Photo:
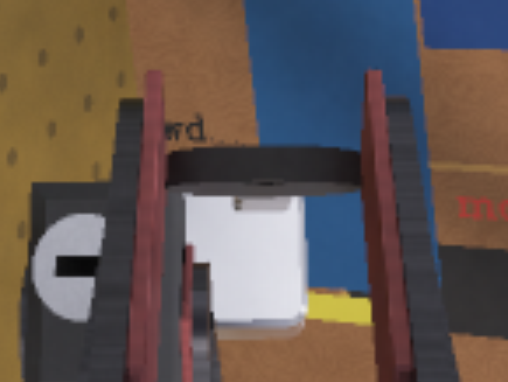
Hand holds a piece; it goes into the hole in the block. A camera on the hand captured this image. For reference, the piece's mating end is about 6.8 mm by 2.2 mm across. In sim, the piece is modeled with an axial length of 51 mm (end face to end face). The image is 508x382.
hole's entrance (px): (83, 266)
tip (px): (259, 203)
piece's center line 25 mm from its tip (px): (261, 186)
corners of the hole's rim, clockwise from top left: (55, 256), (112, 255), (111, 277), (54, 277)
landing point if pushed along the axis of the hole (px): (259, 205)
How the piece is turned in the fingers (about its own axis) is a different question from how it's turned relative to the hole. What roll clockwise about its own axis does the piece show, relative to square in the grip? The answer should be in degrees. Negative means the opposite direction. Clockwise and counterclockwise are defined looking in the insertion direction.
0
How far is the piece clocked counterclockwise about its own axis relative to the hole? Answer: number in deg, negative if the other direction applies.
0
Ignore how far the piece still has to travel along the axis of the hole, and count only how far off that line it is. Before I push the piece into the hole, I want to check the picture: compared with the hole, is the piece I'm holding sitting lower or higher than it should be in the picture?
higher
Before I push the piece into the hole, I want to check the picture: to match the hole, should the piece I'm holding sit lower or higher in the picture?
lower
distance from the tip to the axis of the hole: 23.3 mm
